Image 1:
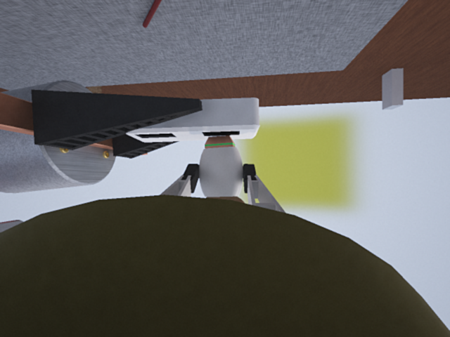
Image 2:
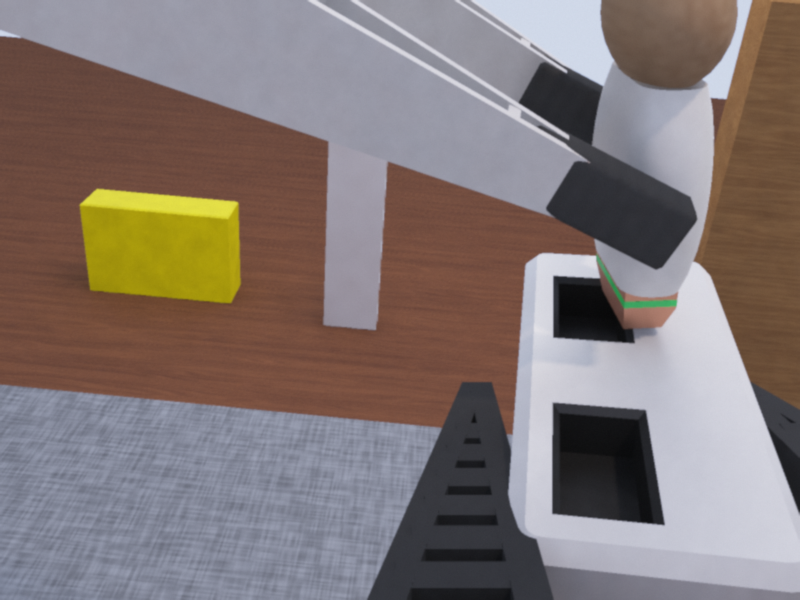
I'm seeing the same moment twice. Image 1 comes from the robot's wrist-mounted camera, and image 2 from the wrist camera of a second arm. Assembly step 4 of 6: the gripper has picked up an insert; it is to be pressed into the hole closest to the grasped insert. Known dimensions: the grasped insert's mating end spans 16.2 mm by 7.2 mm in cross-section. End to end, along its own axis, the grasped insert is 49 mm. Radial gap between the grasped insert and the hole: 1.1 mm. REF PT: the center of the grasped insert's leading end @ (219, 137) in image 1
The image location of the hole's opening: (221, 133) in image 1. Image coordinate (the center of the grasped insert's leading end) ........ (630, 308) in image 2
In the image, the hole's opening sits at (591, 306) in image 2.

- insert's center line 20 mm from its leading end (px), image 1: (220, 171)
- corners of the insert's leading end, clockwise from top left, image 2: (602, 290), (637, 289), (661, 327), (623, 328)
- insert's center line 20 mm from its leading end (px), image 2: (645, 178)
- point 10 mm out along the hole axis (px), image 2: (597, 245)
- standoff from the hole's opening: 1 mm
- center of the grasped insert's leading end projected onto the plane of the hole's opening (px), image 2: (630, 313)
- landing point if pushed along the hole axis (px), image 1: (219, 135)
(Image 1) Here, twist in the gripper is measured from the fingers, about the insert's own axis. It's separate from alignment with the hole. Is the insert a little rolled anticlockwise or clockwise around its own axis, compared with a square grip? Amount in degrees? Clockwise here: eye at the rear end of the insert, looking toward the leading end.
anticlockwise, 11°
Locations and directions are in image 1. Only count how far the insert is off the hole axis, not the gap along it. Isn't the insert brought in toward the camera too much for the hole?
No
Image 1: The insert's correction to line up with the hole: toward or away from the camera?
Toward
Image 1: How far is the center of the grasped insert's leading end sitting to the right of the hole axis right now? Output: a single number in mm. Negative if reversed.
-1
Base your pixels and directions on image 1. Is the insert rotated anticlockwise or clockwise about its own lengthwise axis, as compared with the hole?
anticlockwise
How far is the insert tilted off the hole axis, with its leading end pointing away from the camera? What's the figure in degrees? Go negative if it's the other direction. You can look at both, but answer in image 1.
+1
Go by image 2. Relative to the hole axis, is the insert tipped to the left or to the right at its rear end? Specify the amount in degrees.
left, 1°
